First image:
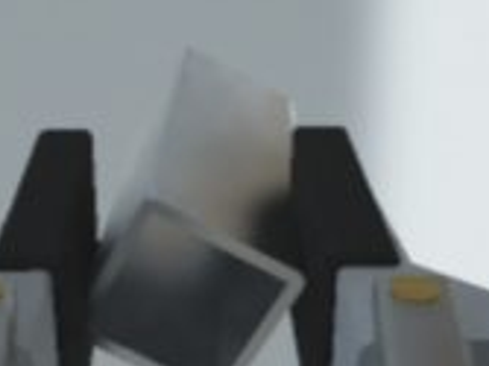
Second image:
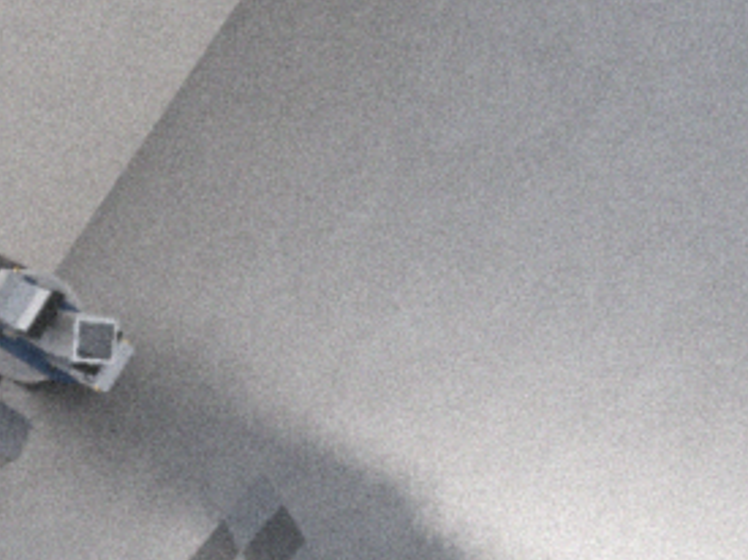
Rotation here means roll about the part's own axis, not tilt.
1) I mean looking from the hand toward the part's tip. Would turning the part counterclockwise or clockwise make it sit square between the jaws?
Counterclockwise

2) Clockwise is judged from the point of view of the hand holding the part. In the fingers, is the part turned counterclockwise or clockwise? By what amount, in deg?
Clockwise, 28.8°

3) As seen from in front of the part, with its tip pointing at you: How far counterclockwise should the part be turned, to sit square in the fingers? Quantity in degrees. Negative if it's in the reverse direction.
-28.8

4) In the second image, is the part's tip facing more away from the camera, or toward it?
Toward

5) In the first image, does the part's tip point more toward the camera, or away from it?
Away
